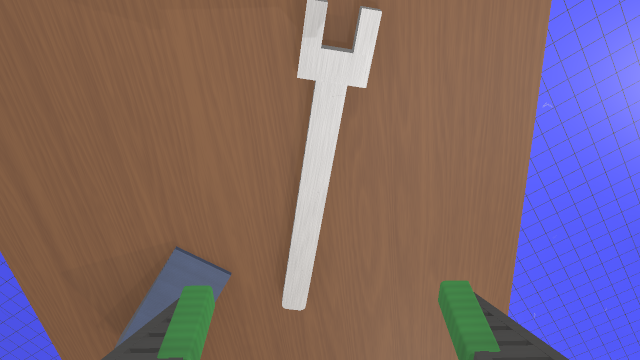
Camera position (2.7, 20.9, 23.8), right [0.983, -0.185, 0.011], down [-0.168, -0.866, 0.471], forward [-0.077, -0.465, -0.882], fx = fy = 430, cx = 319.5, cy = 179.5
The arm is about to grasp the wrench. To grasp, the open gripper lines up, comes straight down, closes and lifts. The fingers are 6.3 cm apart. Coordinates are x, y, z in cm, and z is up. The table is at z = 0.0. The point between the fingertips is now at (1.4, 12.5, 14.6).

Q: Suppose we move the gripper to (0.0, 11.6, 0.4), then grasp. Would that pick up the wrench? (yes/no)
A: yes
